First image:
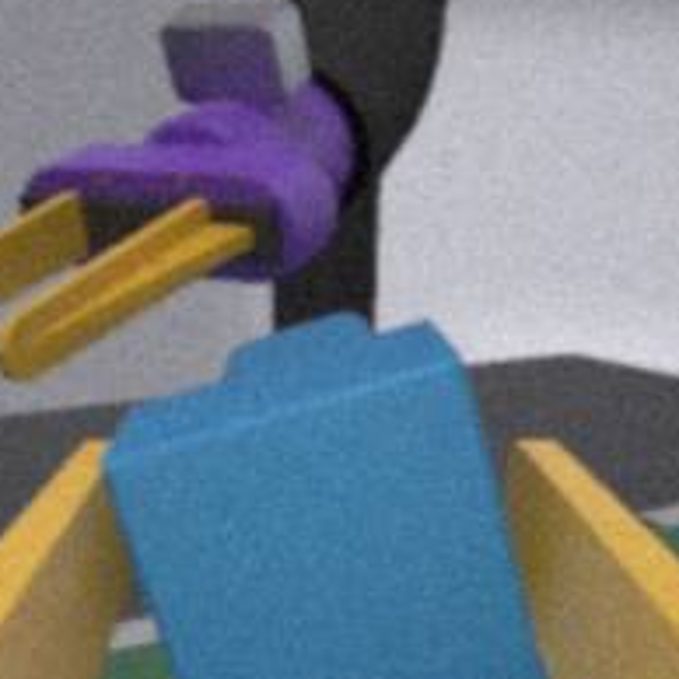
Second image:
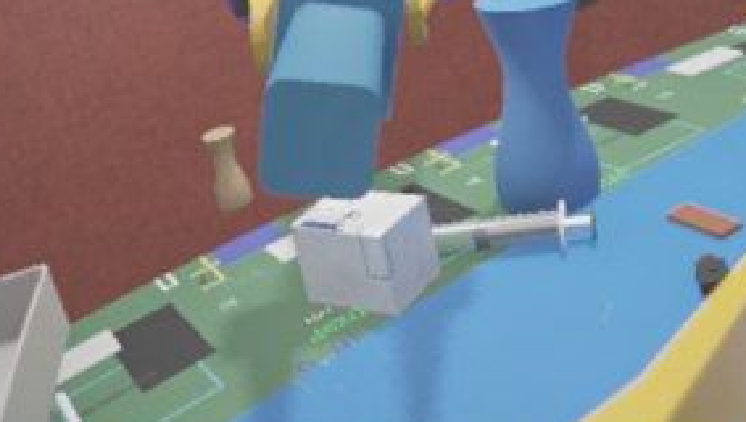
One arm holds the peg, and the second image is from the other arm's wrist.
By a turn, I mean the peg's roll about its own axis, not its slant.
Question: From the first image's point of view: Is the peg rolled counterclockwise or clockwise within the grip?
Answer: counterclockwise
